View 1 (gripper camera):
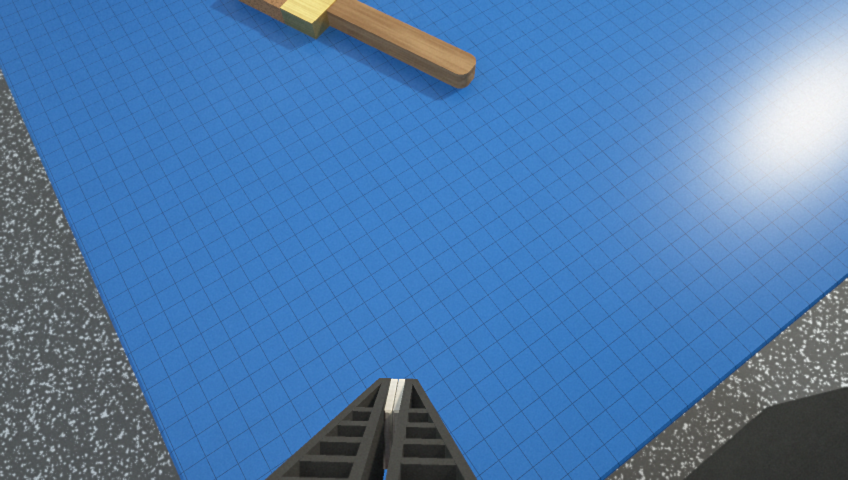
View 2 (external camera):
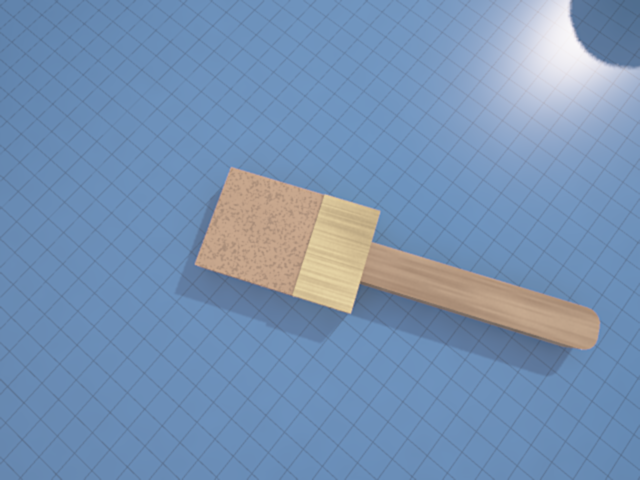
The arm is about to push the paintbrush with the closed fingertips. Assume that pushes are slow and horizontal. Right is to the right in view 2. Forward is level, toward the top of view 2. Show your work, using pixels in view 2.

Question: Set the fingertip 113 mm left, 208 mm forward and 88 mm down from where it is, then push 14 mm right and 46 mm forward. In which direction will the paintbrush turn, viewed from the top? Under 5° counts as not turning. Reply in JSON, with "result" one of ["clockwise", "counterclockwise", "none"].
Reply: Center of mass: (360, 261)
Path: (383, 328) to (411, 225)
Looking along the push, its line passes 18 mm right of the center of mass.
Pushing on the right turns it counterclockwise.
Answer: {"result": "counterclockwise"}
